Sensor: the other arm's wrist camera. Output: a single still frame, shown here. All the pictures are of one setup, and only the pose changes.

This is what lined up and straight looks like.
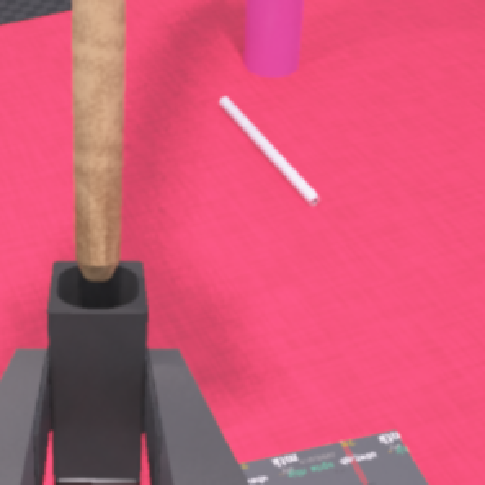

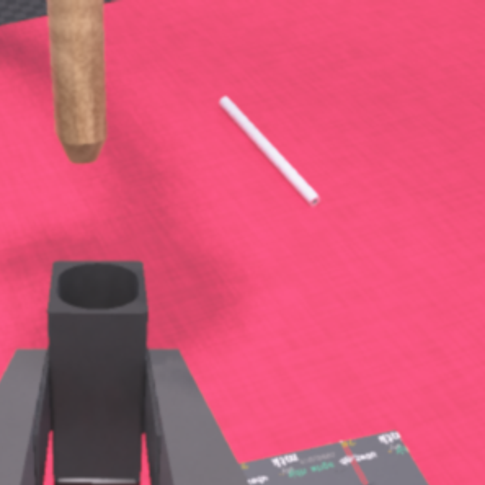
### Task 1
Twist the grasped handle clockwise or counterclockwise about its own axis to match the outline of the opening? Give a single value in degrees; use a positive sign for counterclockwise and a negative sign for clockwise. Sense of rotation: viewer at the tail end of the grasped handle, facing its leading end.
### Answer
-10

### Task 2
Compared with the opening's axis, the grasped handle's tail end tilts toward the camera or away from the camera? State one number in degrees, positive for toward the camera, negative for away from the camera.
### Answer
0

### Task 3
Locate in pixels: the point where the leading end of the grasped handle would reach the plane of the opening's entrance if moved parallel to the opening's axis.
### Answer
(82, 275)
